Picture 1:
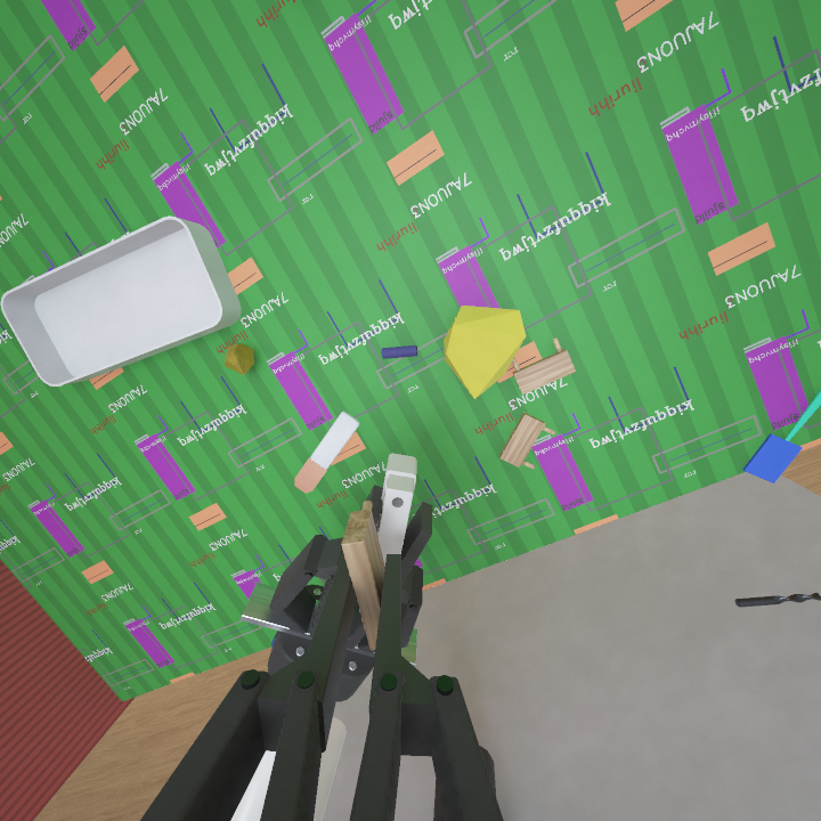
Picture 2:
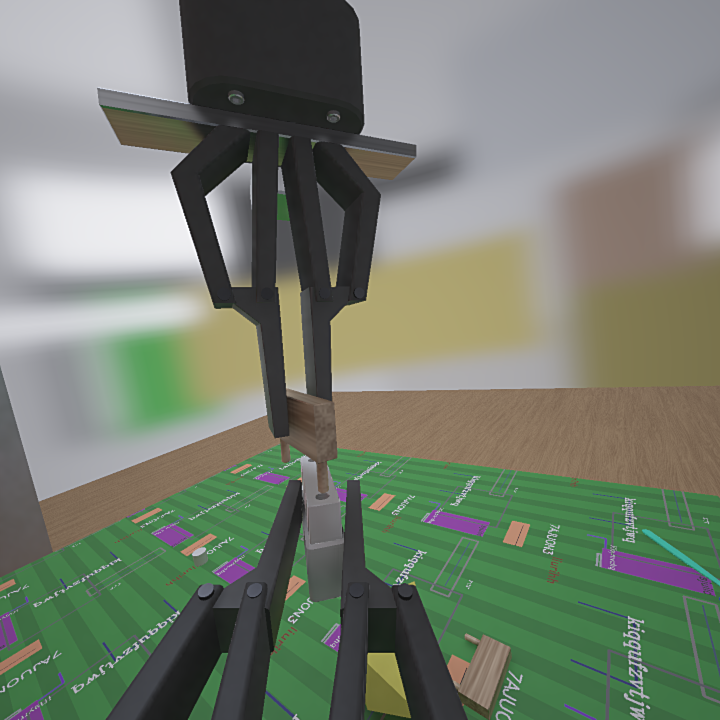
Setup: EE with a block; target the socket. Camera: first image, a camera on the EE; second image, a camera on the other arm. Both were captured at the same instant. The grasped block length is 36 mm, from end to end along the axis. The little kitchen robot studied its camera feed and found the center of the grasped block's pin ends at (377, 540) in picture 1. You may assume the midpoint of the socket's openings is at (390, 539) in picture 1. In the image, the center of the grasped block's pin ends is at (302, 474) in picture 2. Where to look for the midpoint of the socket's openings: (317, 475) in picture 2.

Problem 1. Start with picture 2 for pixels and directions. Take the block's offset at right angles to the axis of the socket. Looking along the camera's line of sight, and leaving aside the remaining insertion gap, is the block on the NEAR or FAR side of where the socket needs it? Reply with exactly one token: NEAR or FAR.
NEAR
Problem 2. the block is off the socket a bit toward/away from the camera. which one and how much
toward, 1.1 mm
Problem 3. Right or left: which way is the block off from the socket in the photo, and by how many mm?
Left, 6.2 mm
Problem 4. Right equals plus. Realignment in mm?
6.2 mm
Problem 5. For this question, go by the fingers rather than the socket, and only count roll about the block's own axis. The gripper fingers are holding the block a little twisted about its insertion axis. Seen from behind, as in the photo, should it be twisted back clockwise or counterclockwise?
Clockwise
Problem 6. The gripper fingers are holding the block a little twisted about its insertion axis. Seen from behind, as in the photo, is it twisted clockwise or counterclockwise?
Counterclockwise
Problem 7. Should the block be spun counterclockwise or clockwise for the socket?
Clockwise
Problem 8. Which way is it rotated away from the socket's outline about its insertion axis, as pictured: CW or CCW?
CCW
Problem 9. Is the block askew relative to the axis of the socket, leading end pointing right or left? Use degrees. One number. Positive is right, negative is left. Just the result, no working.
0.0
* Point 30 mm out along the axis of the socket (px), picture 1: (385, 585)
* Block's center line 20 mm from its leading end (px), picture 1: (372, 570)
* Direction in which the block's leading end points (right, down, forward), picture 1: [0.02, -0.30, 0.95]
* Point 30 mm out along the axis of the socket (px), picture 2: (312, 410)
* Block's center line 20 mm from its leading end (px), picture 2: (299, 430)
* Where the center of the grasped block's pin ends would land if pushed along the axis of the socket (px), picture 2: (303, 478)
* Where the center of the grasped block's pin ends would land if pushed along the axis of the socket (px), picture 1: (377, 538)
